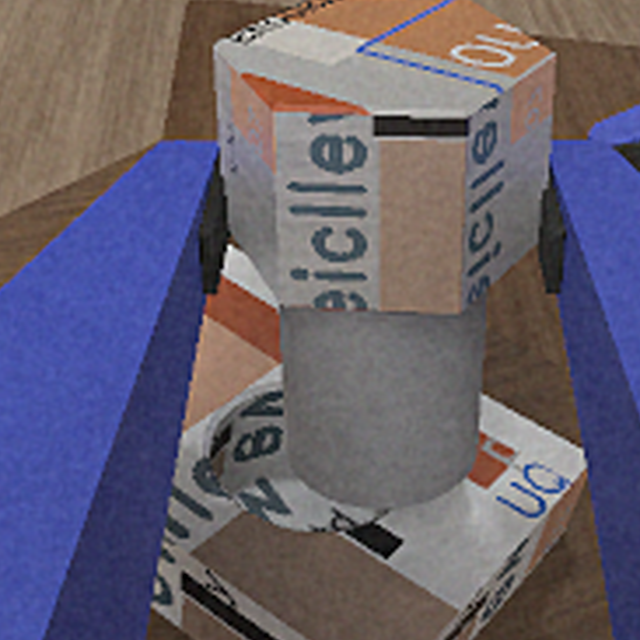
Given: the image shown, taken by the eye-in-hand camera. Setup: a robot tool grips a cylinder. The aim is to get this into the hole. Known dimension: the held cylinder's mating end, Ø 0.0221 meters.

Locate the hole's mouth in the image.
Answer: (309, 451)

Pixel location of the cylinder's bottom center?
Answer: (381, 456)

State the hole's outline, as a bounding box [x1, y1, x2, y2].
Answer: [210, 384, 407, 526]

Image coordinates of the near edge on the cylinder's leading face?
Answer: (370, 509)

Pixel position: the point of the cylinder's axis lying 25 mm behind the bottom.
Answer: (382, 280)

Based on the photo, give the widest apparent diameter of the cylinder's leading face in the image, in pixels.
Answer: 156 px

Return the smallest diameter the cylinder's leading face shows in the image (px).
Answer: 100 px

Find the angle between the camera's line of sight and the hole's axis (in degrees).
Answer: 44 deg

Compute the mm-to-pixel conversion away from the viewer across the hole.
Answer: 5.9

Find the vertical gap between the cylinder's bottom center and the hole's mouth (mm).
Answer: 3.8 mm

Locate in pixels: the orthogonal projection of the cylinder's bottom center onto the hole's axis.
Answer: (314, 430)

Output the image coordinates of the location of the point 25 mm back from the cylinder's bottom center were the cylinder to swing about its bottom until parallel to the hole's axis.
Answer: (421, 294)

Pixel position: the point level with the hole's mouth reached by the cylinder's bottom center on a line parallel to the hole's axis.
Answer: (376, 478)

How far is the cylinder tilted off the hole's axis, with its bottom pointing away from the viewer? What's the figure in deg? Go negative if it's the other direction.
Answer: -4

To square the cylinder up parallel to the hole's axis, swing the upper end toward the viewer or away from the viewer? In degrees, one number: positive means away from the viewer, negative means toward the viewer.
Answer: -4

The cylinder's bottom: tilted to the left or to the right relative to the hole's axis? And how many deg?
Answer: Right, 10 deg

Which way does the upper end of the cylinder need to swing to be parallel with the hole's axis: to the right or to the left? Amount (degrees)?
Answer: Right, 10 deg

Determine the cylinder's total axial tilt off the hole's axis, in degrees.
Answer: 11 deg
